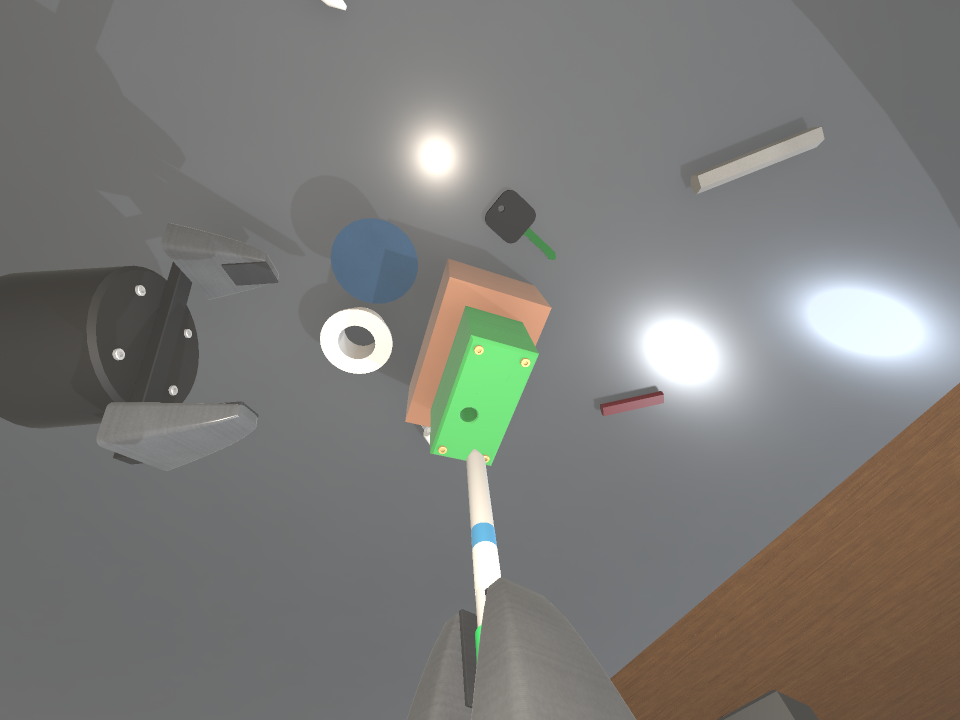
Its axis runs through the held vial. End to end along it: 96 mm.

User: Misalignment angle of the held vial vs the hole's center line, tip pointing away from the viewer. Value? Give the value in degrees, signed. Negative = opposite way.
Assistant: 3
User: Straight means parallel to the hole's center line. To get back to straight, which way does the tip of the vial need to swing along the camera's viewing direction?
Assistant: Toward the camera
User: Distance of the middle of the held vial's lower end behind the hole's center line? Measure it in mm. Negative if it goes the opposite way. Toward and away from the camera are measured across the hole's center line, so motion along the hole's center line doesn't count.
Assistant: -0.3
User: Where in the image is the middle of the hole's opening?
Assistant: (468,415)
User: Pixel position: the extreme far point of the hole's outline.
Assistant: (469,422)
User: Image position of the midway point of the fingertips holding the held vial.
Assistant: (494,607)
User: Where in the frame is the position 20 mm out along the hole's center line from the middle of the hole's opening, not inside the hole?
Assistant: (471,439)
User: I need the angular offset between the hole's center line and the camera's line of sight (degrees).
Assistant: 34°
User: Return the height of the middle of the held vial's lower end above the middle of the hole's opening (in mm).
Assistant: 29.3 mm
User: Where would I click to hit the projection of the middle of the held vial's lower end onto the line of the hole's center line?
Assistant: (473,451)
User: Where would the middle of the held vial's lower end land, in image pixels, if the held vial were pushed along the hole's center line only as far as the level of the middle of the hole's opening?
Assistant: (469,414)
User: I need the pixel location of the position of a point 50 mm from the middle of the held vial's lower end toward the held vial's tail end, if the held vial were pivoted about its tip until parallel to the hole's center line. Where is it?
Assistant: (486,542)
